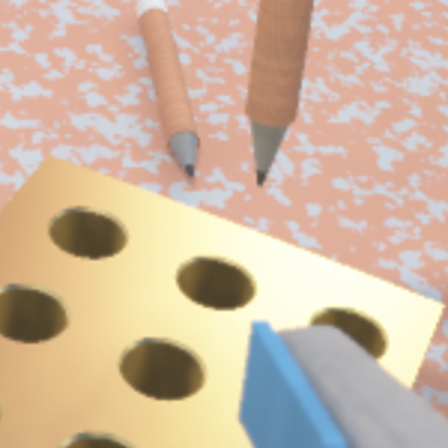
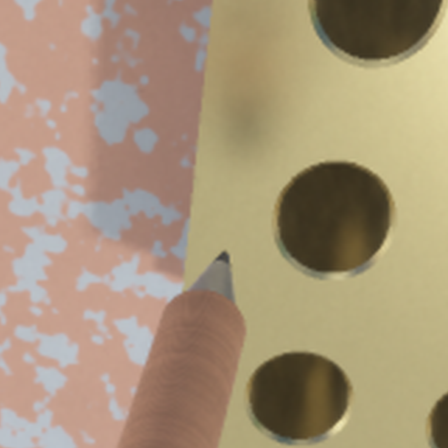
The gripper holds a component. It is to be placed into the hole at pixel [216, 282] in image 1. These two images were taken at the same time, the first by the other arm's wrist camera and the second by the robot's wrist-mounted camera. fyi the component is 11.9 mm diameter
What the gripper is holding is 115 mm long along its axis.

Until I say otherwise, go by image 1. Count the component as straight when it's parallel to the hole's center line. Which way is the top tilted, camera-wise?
Away from the camera.
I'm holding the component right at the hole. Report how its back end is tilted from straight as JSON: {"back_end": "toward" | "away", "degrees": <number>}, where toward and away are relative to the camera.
{"back_end": "away", "degrees": 4}
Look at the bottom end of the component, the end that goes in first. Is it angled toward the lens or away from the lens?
toward
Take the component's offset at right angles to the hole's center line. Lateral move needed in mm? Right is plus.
-4.6 mm
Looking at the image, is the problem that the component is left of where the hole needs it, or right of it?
It's right of it.
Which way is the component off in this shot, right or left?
It's off to the right.
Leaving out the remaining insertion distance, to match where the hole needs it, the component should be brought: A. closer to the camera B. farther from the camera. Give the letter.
A
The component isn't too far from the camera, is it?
Yes, it is.
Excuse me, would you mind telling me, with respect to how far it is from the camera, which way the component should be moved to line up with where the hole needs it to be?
Nearer the camera
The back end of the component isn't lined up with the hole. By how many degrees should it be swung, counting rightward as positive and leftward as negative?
+4°
